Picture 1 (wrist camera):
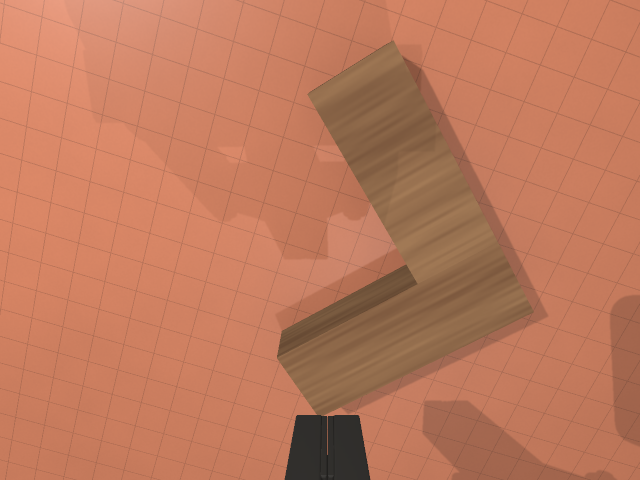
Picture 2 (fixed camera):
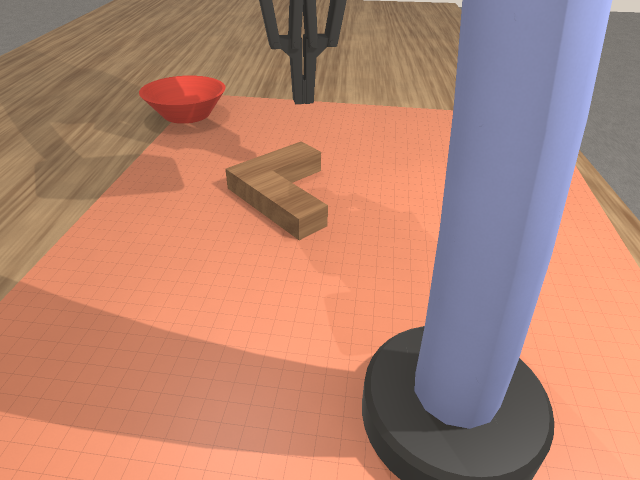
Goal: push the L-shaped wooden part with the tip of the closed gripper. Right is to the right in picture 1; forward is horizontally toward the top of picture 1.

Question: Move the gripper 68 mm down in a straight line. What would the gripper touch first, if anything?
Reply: The L-shaped wooden part
